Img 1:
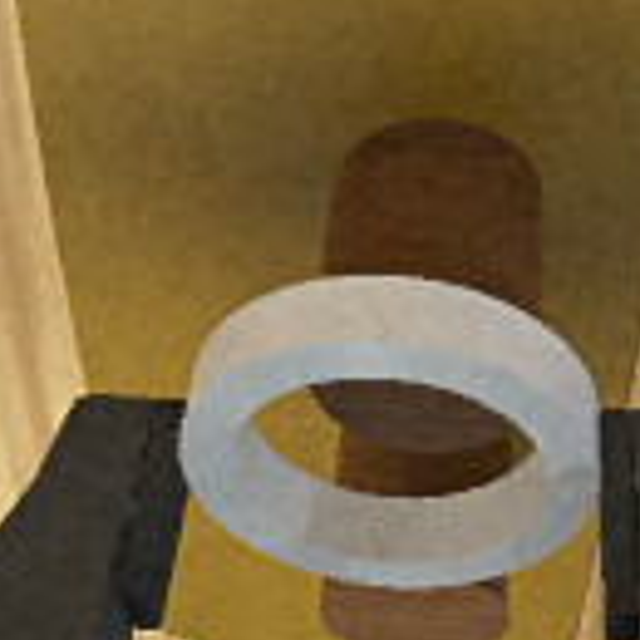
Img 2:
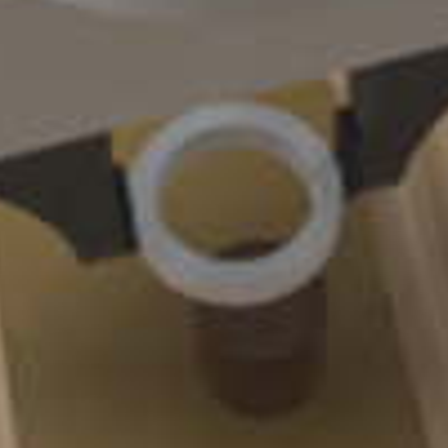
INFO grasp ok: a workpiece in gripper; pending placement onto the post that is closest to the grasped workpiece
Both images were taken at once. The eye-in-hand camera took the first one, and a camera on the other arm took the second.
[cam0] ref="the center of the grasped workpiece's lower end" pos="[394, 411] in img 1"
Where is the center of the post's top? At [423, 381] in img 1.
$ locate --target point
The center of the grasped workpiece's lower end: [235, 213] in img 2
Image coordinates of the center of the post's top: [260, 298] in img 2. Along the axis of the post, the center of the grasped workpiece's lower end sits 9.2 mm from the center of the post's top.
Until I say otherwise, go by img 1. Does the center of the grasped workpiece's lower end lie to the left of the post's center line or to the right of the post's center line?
Left
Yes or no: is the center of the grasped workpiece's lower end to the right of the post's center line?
No
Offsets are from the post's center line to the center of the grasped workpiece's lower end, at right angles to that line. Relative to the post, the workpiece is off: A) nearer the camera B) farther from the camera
A
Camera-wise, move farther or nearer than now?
Farther
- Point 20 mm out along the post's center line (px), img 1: [405, 617]
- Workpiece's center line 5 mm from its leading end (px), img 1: [388, 473]
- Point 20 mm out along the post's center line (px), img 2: [259, 225]
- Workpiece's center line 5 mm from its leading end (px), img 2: [234, 194]
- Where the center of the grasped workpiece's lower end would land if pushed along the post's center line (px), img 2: [236, 246]
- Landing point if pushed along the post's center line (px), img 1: [404, 308]
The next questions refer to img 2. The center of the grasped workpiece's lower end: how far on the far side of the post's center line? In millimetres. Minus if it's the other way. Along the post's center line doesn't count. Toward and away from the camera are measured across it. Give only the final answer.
+7.5
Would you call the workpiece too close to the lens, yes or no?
No
